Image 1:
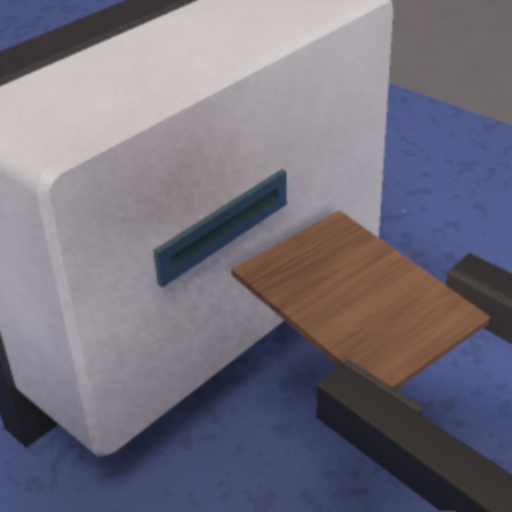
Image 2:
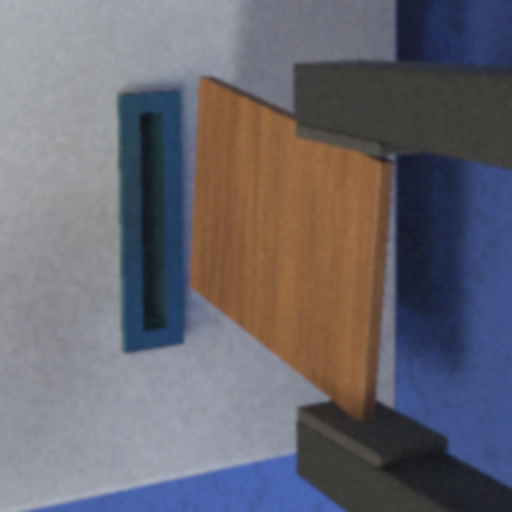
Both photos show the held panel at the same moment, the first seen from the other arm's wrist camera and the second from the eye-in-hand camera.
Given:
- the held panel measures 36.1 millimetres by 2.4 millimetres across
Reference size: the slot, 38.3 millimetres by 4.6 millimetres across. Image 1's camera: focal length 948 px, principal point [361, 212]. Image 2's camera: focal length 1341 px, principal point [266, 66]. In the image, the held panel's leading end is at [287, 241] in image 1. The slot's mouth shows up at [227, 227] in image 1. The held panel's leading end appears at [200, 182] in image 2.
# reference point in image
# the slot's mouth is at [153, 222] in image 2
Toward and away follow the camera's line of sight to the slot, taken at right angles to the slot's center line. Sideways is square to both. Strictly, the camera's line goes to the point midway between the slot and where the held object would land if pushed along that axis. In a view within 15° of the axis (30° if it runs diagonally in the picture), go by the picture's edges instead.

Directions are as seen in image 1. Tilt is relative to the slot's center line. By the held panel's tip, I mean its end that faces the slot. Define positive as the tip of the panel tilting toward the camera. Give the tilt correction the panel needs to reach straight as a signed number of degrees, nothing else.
5
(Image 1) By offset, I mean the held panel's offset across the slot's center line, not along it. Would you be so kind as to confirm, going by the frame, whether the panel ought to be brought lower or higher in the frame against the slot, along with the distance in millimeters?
Lower, 4.7 mm
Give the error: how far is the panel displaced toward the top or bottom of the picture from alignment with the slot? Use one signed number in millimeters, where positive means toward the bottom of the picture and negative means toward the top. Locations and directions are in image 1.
-4.7 mm
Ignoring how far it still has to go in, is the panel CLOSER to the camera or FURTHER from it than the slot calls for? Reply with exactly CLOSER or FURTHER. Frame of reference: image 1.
FURTHER
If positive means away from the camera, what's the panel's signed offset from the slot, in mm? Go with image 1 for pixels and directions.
+7.8 mm
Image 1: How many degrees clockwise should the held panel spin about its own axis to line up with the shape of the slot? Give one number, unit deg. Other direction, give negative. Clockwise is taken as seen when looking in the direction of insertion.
0
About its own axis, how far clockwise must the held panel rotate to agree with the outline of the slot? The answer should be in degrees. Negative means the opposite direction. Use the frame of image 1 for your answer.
0
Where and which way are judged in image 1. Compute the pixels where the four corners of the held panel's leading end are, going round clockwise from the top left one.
[230, 268], [339, 209], [338, 216], [231, 275]
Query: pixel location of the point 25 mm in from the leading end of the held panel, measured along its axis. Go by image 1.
[352, 292]
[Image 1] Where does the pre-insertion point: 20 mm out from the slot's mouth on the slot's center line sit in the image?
[284, 261]
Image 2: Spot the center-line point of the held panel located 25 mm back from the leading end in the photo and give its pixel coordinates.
[273, 228]
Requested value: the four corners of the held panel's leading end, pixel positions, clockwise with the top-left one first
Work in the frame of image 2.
[198, 75], [211, 75], [201, 284], [189, 286]
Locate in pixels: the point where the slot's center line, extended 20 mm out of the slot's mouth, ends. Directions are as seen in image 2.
[203, 243]
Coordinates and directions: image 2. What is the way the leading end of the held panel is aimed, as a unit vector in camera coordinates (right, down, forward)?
[-0.48, -0.20, 0.85]
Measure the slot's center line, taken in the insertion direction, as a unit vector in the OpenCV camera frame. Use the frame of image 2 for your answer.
[-0.48, -0.07, 0.88]
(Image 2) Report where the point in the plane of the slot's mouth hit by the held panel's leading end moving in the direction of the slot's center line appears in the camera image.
[167, 171]
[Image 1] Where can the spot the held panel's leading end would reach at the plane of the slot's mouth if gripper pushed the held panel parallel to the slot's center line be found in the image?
[251, 220]
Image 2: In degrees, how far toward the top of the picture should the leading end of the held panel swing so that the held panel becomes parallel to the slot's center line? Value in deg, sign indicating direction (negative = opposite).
-7
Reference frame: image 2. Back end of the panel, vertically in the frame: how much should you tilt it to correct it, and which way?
7°, up
